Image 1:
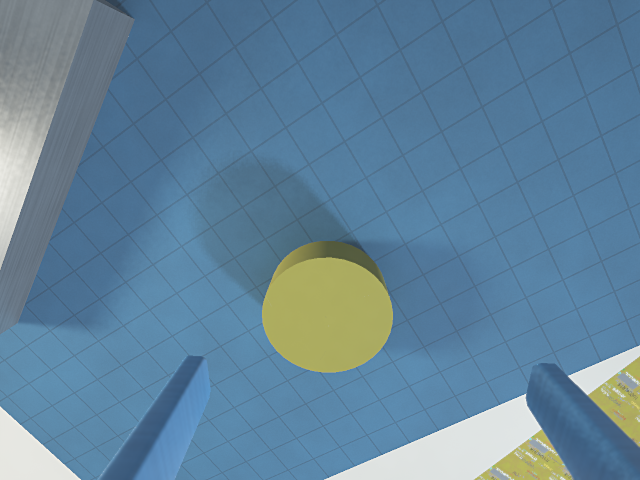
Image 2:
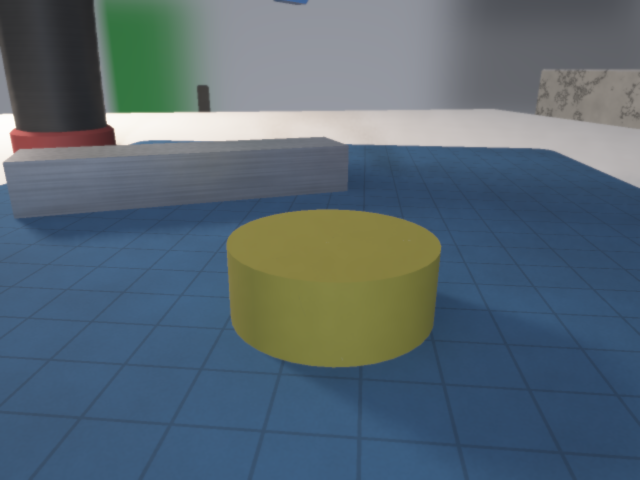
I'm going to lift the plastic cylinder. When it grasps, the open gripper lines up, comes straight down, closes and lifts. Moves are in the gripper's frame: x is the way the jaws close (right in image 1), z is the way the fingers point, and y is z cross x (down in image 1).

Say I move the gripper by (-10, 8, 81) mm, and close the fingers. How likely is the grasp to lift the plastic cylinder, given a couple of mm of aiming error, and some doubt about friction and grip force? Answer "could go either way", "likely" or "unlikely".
likely
